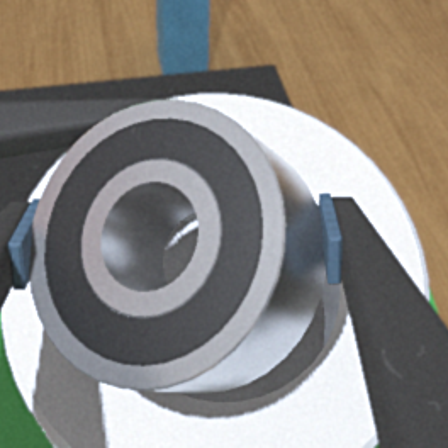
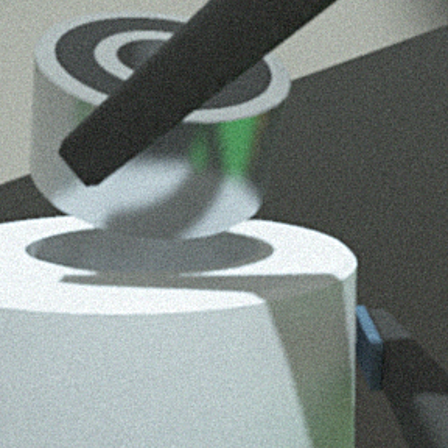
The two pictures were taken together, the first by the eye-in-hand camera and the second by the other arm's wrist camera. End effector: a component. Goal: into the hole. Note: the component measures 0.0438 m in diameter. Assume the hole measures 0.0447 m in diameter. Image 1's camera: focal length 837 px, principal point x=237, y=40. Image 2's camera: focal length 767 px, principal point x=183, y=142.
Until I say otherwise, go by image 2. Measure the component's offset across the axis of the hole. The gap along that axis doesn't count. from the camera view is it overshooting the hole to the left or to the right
to the right

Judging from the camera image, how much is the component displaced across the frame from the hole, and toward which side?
1.2 mm toward the right

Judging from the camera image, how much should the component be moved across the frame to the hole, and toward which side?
1.2 mm toward the left

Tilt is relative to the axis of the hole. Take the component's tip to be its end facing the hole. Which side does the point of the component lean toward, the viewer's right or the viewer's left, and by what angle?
The viewer's left, 7°

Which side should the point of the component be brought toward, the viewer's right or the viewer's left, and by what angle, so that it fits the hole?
The viewer's right, 7°

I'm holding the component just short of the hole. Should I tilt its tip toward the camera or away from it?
Toward the camera.

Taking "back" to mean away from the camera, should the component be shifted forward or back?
back
